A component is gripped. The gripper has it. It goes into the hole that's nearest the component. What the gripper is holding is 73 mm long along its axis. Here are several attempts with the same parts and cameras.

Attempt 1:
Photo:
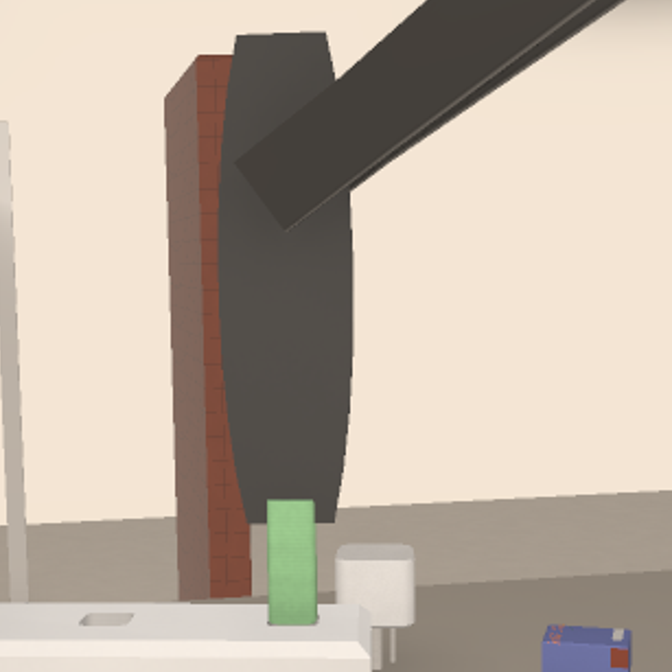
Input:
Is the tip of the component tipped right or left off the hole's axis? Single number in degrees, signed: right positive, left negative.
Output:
0
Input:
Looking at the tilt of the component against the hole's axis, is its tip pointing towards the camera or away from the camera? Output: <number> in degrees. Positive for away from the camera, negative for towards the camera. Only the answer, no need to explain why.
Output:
0
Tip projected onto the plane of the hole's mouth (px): (293, 619)

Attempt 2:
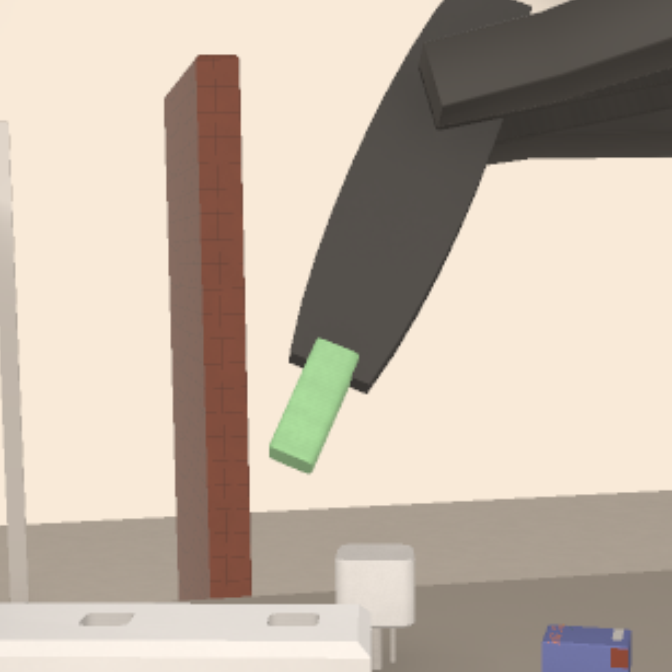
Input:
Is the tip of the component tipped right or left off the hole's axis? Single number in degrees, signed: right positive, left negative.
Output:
-24
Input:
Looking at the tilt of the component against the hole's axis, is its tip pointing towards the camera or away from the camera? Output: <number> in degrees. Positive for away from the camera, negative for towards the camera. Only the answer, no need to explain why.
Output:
-23
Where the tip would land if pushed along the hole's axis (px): (293, 619)

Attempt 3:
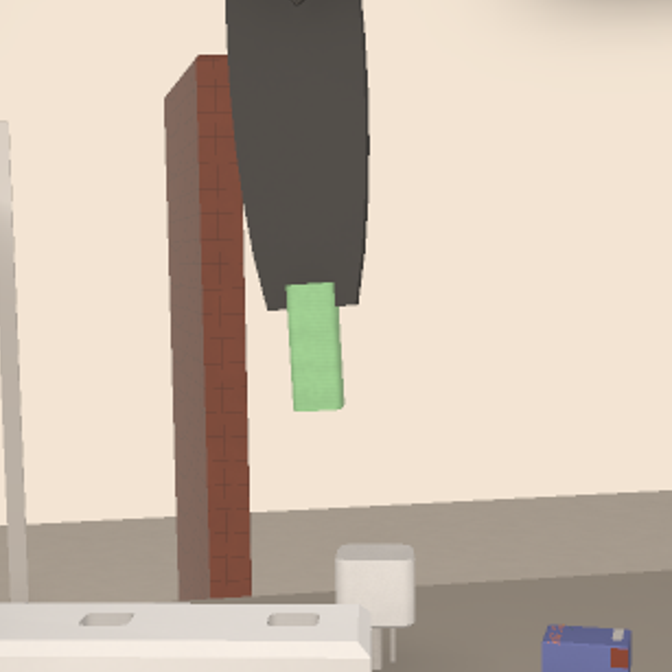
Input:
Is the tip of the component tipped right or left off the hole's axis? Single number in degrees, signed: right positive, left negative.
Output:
2
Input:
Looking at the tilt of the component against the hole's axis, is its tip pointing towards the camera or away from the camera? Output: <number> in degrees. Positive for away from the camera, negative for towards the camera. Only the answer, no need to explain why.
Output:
-2
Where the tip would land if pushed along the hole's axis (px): (322, 619)

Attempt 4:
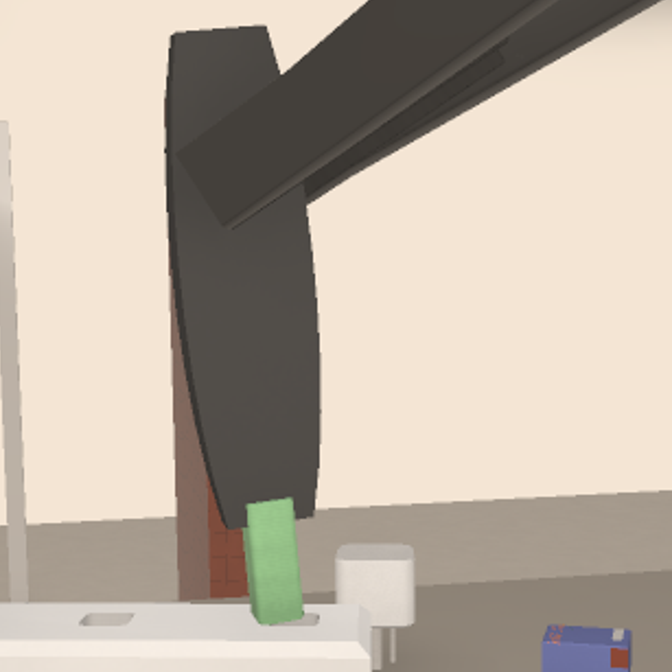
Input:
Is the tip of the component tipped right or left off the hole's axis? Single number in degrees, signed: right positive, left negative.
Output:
4
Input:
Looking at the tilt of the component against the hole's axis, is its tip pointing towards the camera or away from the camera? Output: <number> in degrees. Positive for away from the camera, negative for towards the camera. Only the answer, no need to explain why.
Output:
4
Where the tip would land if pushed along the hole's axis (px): (277, 619)
